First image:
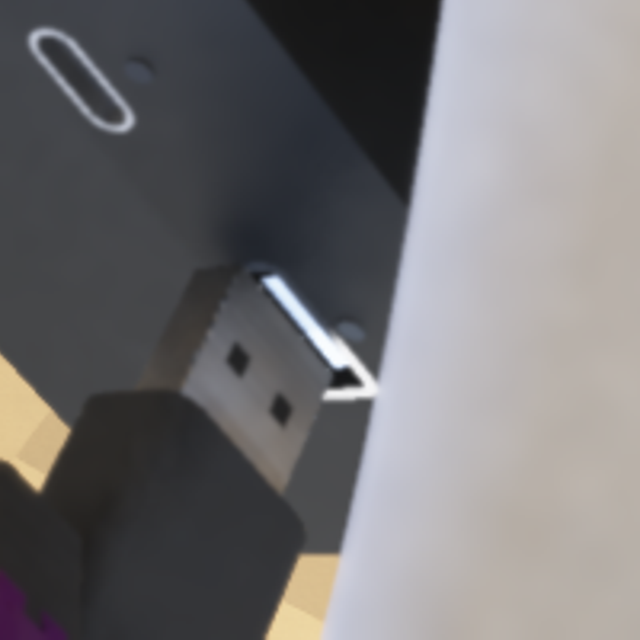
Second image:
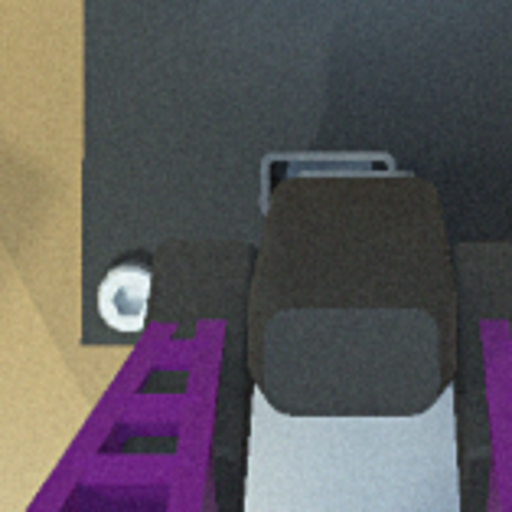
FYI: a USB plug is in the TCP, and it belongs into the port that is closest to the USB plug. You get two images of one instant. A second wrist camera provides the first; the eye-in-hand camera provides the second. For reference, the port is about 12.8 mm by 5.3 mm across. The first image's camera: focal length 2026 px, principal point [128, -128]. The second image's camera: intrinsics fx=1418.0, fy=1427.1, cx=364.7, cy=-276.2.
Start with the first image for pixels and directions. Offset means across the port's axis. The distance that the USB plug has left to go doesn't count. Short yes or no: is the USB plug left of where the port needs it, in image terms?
Yes
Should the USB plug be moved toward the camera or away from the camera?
away from the camera
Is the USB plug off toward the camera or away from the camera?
toward the camera
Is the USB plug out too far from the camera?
No
